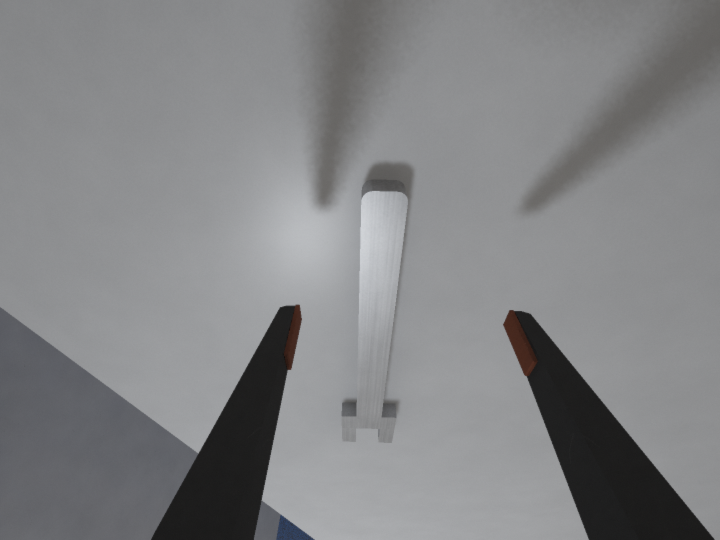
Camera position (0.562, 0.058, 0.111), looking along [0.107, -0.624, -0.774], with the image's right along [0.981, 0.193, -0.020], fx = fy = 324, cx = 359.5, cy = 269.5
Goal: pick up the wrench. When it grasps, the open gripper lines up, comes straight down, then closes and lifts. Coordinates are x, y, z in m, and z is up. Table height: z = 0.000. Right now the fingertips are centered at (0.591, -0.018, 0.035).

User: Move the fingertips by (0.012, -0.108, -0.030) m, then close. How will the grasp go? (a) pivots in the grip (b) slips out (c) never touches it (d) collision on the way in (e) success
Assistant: e

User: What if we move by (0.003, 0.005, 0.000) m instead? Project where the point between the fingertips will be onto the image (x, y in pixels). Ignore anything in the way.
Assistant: (415, 306)

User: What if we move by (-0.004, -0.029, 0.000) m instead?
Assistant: (372, 361)
